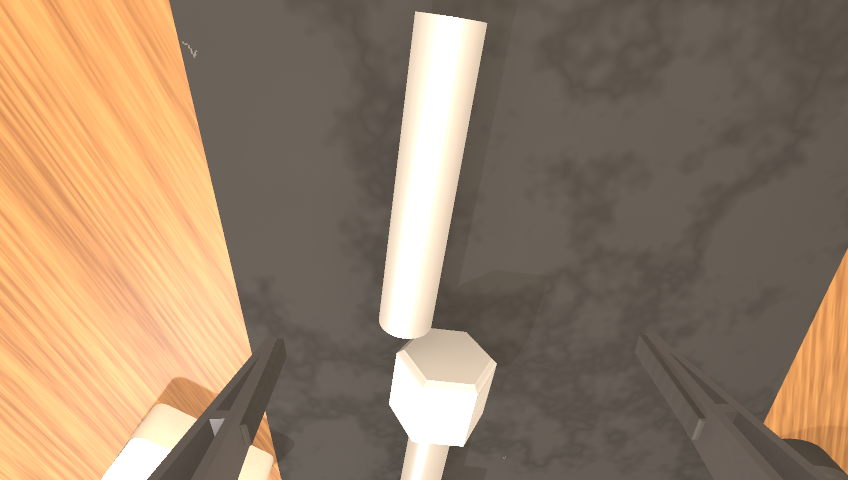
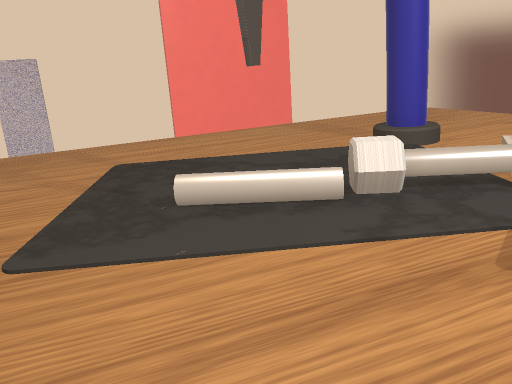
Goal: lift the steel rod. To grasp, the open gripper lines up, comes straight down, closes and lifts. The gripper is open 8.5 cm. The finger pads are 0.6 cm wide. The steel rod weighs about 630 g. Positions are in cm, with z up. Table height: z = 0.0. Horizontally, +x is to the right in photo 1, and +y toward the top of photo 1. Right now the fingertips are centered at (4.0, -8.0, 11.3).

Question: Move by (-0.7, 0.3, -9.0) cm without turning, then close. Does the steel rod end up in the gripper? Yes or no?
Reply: No

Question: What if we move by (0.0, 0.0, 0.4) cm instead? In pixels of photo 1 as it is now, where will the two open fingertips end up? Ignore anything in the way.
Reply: (280, 359) and (644, 354)

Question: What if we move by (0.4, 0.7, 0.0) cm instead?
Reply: (300, 322) and (661, 318)

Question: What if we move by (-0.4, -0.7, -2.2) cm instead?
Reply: (295, 316) and (584, 313)
